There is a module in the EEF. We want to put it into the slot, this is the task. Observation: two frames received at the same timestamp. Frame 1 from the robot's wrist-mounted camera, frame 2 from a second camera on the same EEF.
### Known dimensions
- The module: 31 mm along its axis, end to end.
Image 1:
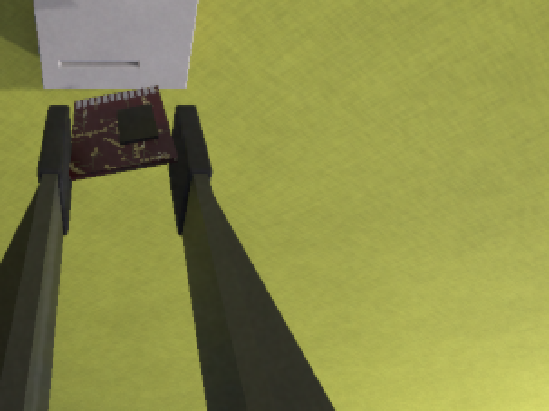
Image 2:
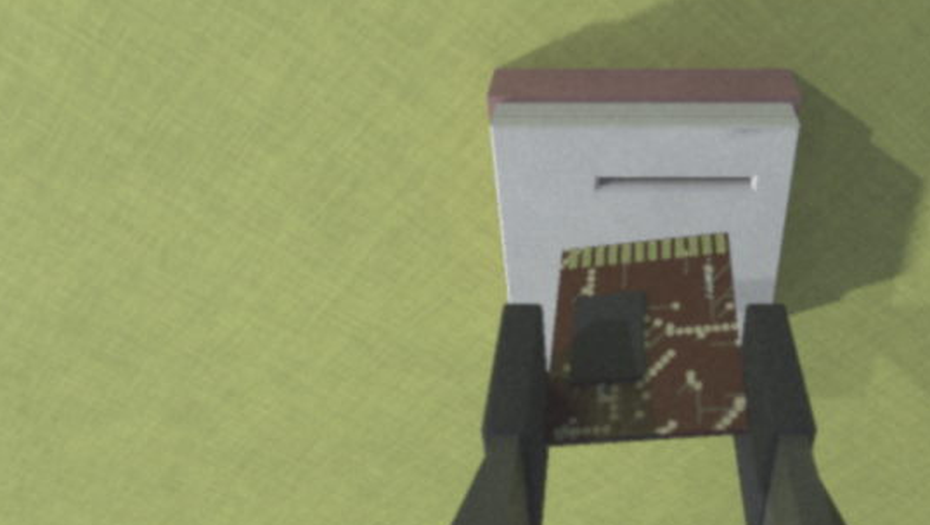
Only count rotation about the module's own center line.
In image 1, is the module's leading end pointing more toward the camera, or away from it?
away

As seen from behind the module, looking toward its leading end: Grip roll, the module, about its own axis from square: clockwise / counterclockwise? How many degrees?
counterclockwise, 11 deg

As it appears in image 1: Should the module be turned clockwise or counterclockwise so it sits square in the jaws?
clockwise
